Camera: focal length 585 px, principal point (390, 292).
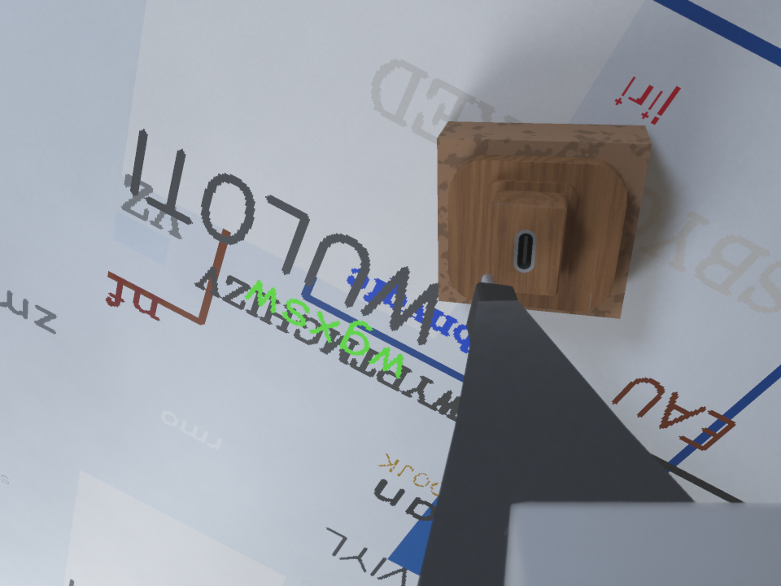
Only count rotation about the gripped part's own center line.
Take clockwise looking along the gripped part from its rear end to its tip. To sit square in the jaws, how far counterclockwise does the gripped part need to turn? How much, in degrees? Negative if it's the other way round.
+11

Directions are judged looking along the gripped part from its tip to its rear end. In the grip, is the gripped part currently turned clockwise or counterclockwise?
counterclockwise
